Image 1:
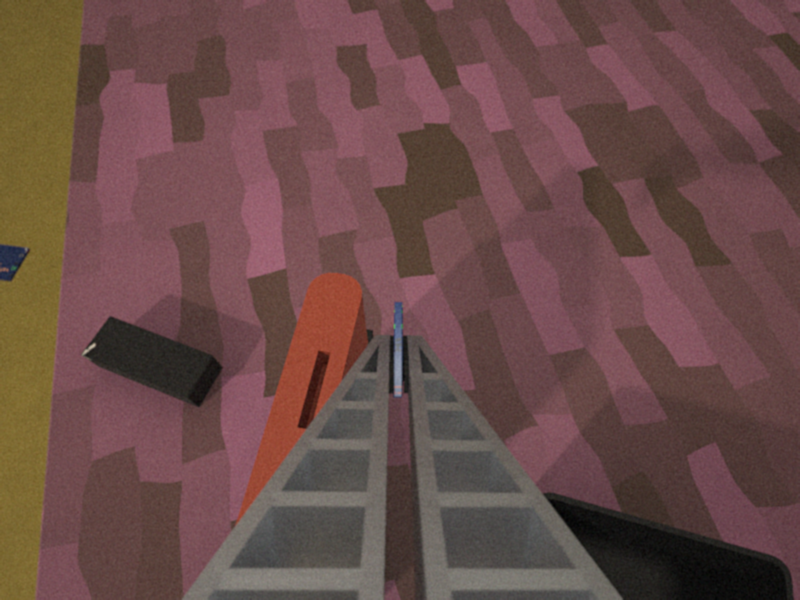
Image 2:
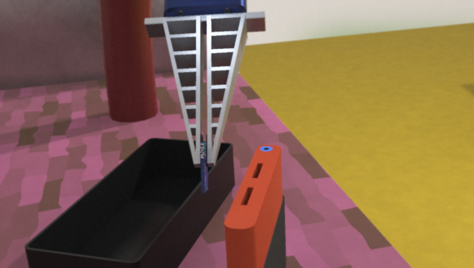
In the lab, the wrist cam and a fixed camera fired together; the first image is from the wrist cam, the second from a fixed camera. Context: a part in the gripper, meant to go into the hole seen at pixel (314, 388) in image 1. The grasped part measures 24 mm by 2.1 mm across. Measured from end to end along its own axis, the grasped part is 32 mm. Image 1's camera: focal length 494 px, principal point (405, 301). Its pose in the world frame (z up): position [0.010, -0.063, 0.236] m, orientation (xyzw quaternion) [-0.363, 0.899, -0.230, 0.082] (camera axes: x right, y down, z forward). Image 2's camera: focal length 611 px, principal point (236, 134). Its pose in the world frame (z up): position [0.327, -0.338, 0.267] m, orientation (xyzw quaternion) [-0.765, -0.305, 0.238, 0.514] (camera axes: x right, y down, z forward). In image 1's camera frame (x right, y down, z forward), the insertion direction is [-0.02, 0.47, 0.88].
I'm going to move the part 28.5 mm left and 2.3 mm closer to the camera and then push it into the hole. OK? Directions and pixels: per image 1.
No. Tilt the part's back end 5° right and 19° farther from the camera, pivoting on its leading end. Turn it 10° clockwise, as seen from its back end. Then make that move, and push it straight in.
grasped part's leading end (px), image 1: (399, 353)
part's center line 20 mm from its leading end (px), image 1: (398, 351)
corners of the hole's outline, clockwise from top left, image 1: (318, 350), (330, 352), (310, 429), (297, 427)
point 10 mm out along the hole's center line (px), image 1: (309, 378)
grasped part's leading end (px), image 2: (204, 191)
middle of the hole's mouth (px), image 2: (247, 195)
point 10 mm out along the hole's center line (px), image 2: (246, 182)
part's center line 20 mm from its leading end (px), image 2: (204, 160)
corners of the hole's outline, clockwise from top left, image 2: (247, 187), (253, 187), (246, 205), (240, 204)
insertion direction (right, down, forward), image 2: [0.05, 0.93, 0.36]
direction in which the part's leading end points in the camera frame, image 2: [0.02, 1.00, 0.02]
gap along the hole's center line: 8.8 mm
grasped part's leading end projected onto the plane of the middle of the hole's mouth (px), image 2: (205, 203)
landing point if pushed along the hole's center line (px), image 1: (399, 363)
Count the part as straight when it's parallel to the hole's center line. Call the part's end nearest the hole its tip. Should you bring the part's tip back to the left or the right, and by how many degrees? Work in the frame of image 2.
The right, 3°
